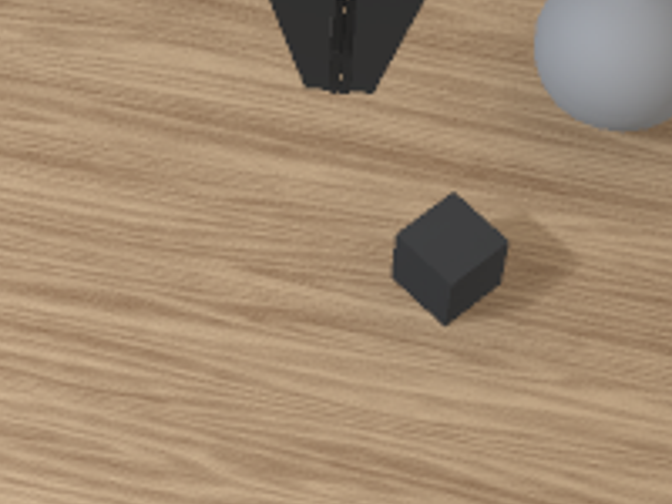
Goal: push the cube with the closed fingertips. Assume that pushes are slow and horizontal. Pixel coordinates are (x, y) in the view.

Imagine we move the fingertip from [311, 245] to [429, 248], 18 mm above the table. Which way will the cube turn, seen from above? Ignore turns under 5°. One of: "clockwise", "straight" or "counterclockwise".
straight
